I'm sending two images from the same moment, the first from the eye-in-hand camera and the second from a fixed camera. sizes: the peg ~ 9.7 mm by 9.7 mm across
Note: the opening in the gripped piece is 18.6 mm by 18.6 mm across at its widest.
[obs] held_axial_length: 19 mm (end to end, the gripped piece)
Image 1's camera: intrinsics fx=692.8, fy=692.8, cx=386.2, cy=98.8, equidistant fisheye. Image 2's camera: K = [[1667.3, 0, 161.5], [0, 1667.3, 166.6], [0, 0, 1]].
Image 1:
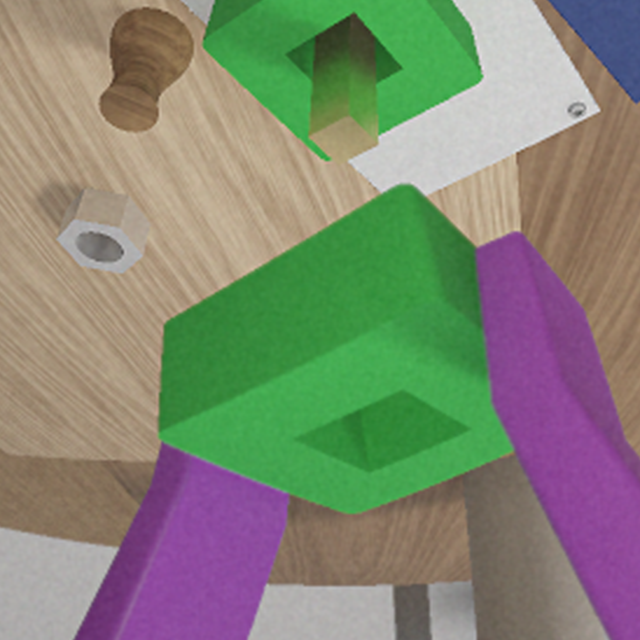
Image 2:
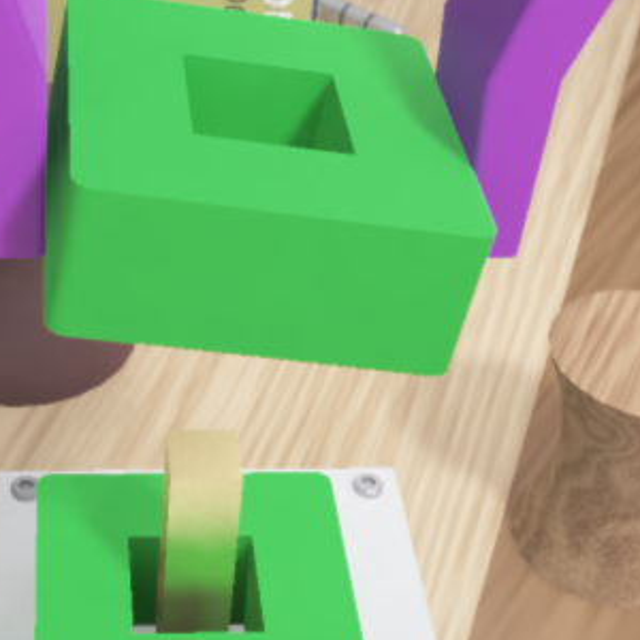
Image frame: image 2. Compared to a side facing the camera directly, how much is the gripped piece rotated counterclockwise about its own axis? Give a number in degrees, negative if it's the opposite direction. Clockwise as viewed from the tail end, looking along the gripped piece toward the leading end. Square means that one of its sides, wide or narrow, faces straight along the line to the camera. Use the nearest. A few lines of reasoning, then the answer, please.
Across its leading end, its midline runs from [44, 216] to [413, 261]
Square to the camera, that would run from [49, 192] to [416, 285]
So it's rolled about 13° counterclockwise
=> +13
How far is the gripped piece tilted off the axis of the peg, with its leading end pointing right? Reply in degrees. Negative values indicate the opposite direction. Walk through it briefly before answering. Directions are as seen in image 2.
Leading end at [231, 238]
10 mm back along its center line: [249, 170]
If it were straight, that would be at [237, 170]
The difference has a component of 11.9 px right
At about 8.45 px/mm, that's 11.9 / 8.45 = 1.4 mm
Its tail end leans asin(1.4 / 10) = 8° that way, so its leading end points left
=> -8
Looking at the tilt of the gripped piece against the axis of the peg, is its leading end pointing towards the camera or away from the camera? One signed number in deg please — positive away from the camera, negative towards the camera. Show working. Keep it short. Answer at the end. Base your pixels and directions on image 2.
Leading end at [231, 238]
10 mm back along its center line: [249, 170]
If it were straight, that would be at [237, 170]
The difference has a component of 1.2 px away from the camera
At about 4.55 px/mm, that's 1.2 / 4.55 = 0.3 mm
Its tail end leans asin(0.3 / 10) = 2° that way, so its leading end points towards the camera
=> -2
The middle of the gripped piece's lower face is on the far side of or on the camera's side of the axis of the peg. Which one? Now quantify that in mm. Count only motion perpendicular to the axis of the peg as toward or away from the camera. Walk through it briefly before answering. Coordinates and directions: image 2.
Image 2: leading end at [231, 238], peg at [203, 454]
Image 1: leading end at [366, 328], peg at [343, 140]
Let g be the gap along the axis, d the offset away from image 2's camera, and s the offset to the right in image 2
s ≈ 1.5 mm
In image 2 it looks 26.0 mm out along the axis: 0.74 g + 0.67 d = 26.0
In image 1 it looks 29.8 mm out along the axis: 0.7 g - 0.62 d - 0.35 s = 29.8
Solving: g = 39.3 mm, d = -4.6 mm
=> 4.6 mm to the camera's side
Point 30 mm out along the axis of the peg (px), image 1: [343, 269]
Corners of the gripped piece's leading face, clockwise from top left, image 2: [44, 118], [382, 161], [451, 380], [43, 335]
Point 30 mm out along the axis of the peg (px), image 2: [216, 277]
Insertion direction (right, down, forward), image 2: [-0.04, 0.84, 0.54]
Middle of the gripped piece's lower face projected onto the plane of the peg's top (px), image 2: [213, 478]
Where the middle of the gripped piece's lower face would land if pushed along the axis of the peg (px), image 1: [362, 153]
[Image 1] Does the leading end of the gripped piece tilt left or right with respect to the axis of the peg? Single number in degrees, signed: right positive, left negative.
-6
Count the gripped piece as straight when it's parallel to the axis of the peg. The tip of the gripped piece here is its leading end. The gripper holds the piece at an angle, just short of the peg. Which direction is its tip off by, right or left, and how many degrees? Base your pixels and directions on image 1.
Left, 6 degrees
